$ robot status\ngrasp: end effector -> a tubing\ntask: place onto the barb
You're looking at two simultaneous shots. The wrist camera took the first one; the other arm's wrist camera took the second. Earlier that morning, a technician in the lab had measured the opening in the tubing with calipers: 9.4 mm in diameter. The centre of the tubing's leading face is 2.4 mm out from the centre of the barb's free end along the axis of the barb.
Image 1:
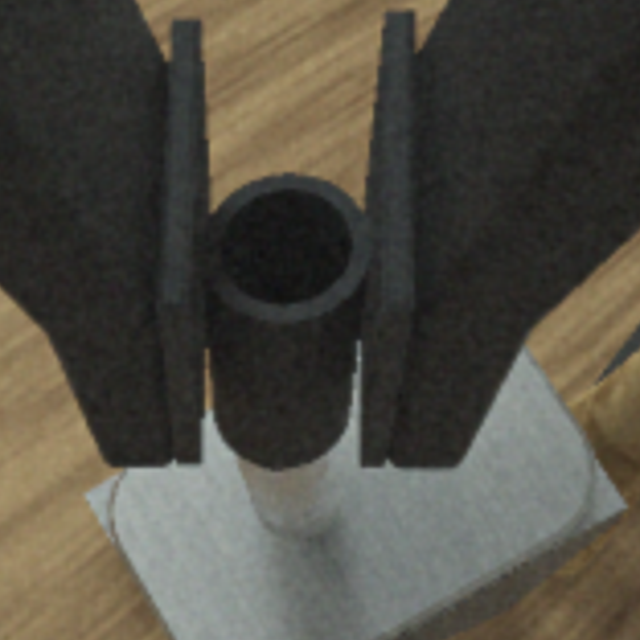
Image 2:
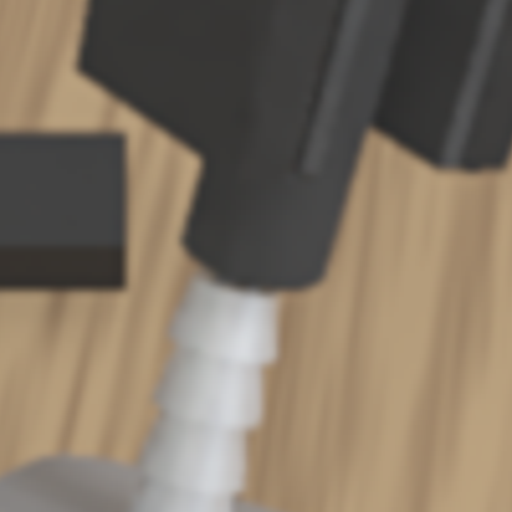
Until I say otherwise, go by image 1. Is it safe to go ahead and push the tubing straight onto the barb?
Not yet. Tilt the tubing's rear end 7.1° left and 6.7° toward the camera, pivoting on its leading end. Move the tubing 0.8 mm left and 1.4 mm toward the camera. Then guide it straight on.
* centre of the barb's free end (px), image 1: (279, 433)
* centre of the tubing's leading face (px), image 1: (281, 407)
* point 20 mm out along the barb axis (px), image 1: (257, 355)
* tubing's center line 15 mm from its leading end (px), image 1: (283, 320)
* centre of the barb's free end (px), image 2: (236, 282)
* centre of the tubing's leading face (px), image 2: (251, 260)
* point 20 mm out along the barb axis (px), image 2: (293, 44)
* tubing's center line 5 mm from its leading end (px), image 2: (267, 203)
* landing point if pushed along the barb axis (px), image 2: (245, 288)
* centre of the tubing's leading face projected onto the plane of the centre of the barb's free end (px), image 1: (283, 415)
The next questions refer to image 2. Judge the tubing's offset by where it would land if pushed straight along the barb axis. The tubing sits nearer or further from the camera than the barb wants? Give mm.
Nearer, 1.4 mm.
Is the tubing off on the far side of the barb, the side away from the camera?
No
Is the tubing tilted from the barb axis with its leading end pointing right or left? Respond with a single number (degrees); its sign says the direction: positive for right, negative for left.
-1.9
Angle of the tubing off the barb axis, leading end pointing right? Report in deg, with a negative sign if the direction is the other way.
-1.9
